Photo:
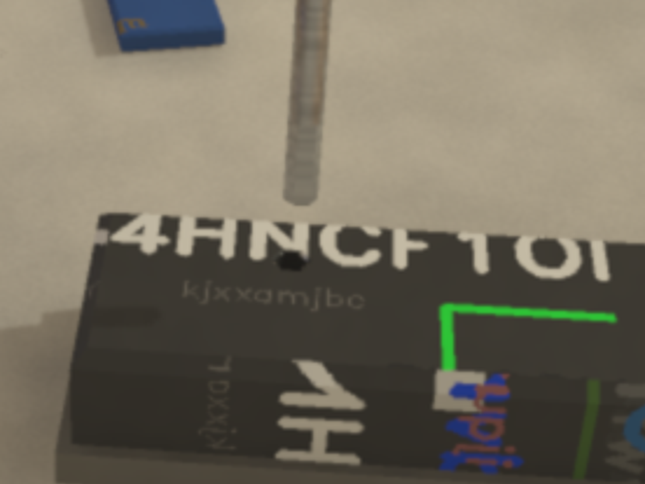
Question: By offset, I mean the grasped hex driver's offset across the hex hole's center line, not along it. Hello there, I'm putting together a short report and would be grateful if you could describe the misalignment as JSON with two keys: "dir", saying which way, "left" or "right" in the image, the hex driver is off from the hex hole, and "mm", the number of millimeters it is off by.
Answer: {"dir": "right", "mm": 0.6}
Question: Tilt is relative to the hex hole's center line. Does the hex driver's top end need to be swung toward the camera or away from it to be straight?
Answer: The top end needs to be swung toward the camera.
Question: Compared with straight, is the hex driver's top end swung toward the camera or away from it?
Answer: The top end is swung away from the camera.
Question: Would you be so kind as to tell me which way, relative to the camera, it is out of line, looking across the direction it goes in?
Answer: Toward the camera
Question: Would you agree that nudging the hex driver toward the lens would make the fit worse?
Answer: Yes
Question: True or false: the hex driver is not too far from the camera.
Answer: True
